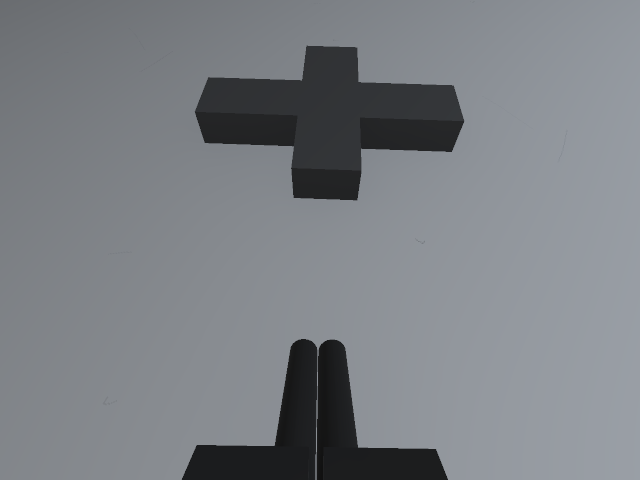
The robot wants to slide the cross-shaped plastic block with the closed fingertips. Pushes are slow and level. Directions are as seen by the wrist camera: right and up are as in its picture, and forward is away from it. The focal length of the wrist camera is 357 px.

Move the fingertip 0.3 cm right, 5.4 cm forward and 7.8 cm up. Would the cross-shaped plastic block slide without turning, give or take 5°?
Yes.

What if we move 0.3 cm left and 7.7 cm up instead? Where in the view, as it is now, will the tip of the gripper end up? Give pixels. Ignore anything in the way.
(307, 87)
